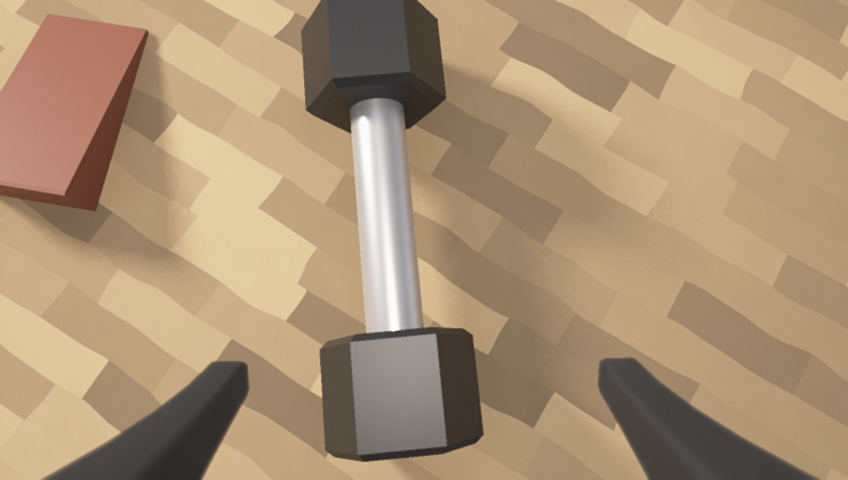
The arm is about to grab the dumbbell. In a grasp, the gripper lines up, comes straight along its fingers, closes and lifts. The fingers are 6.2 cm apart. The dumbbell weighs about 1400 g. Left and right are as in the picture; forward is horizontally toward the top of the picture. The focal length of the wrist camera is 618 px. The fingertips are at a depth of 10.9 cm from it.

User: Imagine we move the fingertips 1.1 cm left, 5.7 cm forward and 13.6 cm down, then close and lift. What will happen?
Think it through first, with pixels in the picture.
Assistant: Open fingertips: [320, 235] and [471, 234]
Their height above the table: 3.7 cm
Way in: clear.
The fingers overlap it by 0.5 cm from their tips.
They meet a corner or a slope.
That's too steep for friction to hold.
Answer: It slips out of the fingers as they lift.
